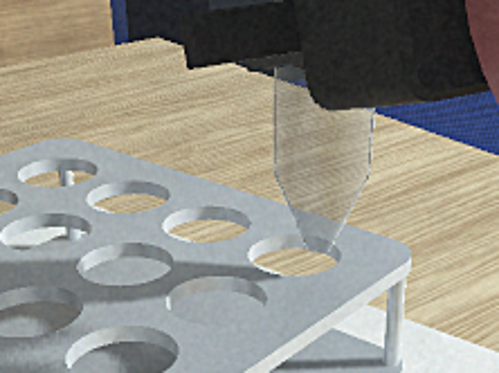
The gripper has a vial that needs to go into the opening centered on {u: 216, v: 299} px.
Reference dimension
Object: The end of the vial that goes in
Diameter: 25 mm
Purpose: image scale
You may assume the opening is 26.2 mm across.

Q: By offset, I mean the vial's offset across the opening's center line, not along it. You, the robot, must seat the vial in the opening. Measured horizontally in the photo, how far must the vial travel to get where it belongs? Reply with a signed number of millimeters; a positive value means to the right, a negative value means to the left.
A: -27.1 mm
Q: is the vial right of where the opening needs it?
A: yes
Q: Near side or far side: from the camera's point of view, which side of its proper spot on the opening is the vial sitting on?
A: Far side
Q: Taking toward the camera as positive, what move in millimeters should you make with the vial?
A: 14.8 mm
